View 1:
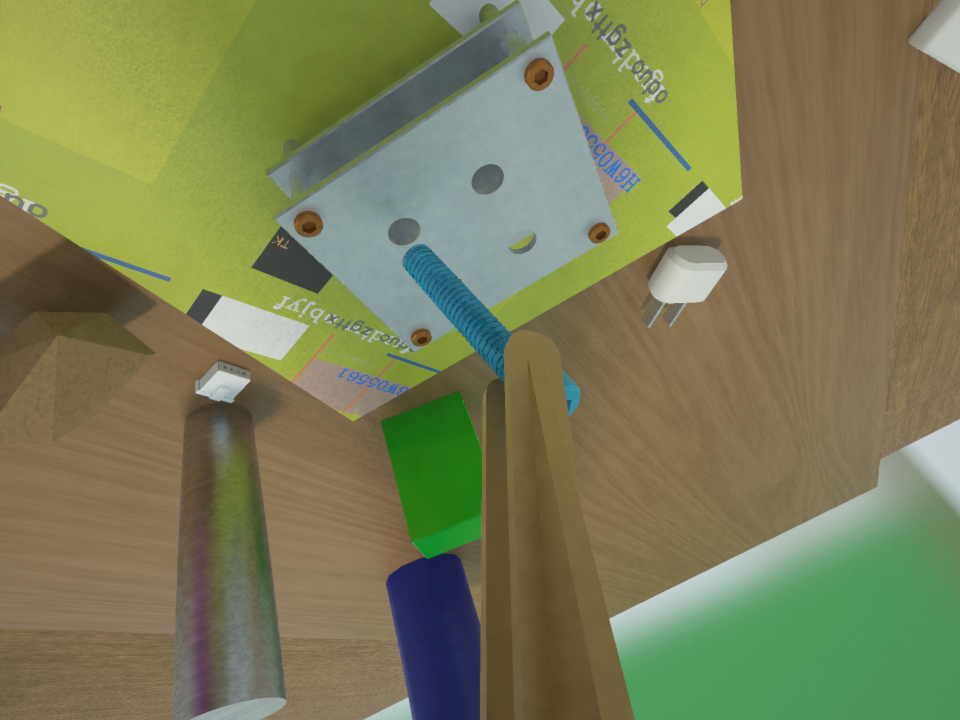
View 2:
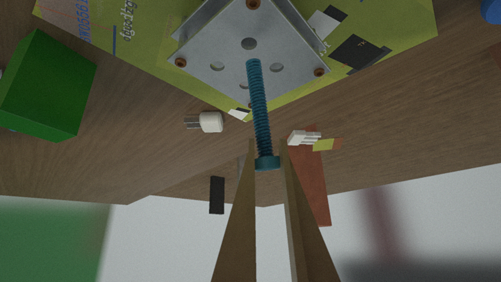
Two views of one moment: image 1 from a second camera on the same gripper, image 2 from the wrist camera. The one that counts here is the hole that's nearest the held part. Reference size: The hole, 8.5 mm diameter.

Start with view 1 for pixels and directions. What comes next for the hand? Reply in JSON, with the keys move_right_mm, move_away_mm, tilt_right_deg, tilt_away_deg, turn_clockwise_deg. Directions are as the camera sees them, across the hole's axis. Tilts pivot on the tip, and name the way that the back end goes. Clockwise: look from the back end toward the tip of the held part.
{"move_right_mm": -0.5, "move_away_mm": 1.6, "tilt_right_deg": -15, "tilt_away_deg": -1, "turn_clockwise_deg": 0}
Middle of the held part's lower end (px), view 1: (416, 257)
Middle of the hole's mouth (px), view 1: (404, 231)
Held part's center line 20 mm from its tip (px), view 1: (460, 306)
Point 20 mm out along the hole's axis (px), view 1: (424, 284)
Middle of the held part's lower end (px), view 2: (253, 61)
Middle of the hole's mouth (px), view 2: (249, 43)
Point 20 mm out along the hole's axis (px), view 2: (250, 74)
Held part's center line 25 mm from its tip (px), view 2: (259, 110)
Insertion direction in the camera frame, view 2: [-0.03, -0.91, 0.40]
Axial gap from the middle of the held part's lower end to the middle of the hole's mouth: 12 mm
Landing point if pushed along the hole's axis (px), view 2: (252, 43)
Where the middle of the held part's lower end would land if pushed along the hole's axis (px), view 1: (404, 226)

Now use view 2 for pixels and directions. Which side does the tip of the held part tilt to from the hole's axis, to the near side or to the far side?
Near side
